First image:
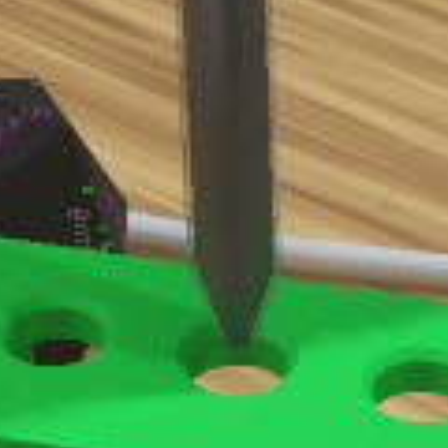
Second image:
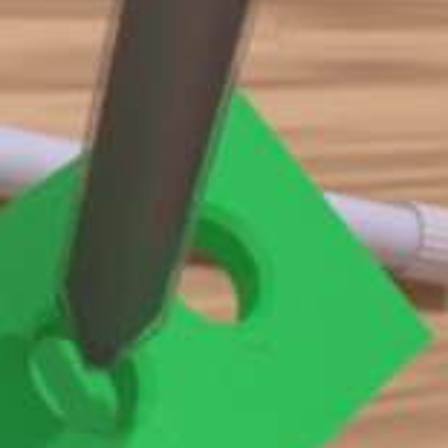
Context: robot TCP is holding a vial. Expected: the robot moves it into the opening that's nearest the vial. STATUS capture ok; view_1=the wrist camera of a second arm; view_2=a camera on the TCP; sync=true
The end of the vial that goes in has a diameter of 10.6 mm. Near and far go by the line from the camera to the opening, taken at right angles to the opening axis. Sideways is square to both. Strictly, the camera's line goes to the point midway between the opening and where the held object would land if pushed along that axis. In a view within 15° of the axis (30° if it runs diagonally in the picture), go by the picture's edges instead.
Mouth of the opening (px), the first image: (237, 356)
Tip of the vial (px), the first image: (239, 352)
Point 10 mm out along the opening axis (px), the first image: (235, 283)
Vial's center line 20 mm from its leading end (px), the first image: (231, 177)
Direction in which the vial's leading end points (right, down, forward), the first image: [0.01, 0.93, 0.38]
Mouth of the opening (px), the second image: (91, 368)
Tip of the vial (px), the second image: (96, 364)
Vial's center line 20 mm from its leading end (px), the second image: (133, 214)
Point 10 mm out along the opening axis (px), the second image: (144, 318)
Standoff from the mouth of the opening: 0.6 mm
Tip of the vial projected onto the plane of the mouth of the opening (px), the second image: (93, 367)
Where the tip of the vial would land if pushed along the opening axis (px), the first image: (239, 356)
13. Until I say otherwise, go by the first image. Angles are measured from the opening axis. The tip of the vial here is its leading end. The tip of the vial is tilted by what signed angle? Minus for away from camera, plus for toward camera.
+21°
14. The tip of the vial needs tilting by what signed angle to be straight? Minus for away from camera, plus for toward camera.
-21°
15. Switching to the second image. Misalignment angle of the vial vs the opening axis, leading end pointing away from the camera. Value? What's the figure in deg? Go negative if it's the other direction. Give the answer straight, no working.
6
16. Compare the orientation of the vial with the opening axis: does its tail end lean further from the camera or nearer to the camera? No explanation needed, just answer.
Nearer
